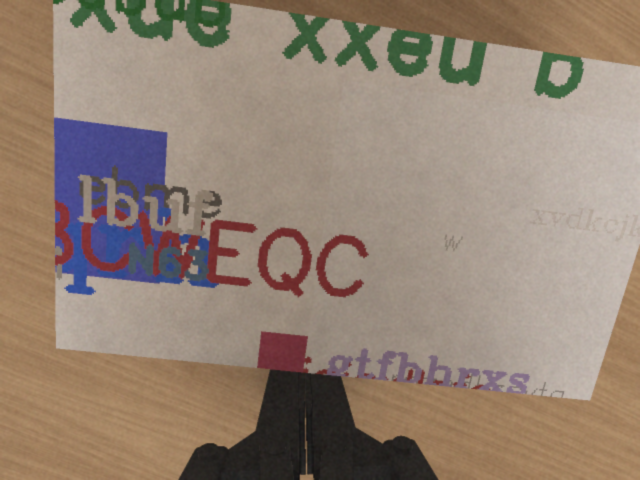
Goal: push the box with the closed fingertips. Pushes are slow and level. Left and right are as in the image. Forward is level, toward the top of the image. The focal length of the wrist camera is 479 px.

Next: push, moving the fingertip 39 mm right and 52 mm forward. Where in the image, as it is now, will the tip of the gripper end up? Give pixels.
(438, 234)

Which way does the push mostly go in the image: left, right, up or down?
up

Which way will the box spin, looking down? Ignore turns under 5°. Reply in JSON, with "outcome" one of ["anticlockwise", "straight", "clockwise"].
{"outcome": "anticlockwise"}
